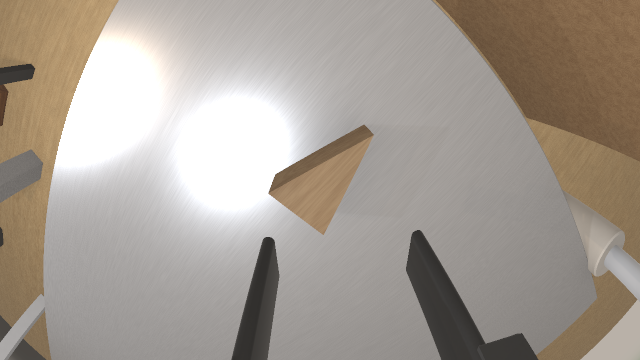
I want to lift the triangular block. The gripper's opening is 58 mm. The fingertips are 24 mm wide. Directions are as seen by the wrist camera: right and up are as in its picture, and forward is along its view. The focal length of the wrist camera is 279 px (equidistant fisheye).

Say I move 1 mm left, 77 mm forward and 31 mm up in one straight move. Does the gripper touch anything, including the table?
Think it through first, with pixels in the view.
Path of the gripper's tip: [343, 255] to [332, 183]
Height above the table: 116 mm to 33 mm
After 78 mm, a finger hits the triangular block at [286, 199].
Answer: Yes
